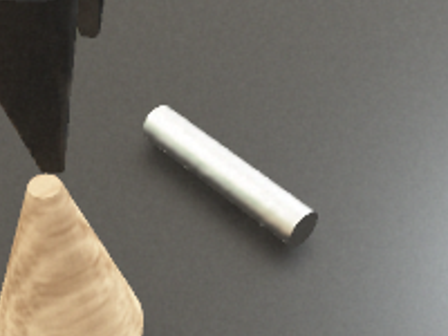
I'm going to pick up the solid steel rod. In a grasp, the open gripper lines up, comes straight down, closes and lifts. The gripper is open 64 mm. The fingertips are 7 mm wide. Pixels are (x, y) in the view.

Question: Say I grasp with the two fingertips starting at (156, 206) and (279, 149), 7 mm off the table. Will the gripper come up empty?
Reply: No.
